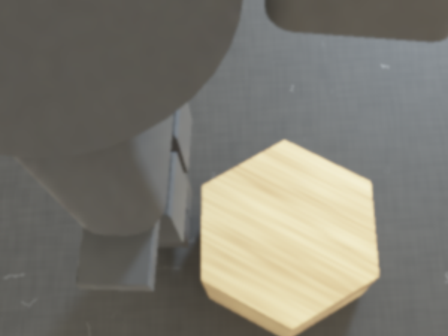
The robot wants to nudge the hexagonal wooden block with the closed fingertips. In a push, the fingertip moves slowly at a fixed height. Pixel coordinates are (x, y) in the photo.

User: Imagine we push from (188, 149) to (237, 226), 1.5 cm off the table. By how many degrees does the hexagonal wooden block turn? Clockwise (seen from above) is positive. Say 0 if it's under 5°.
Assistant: -22
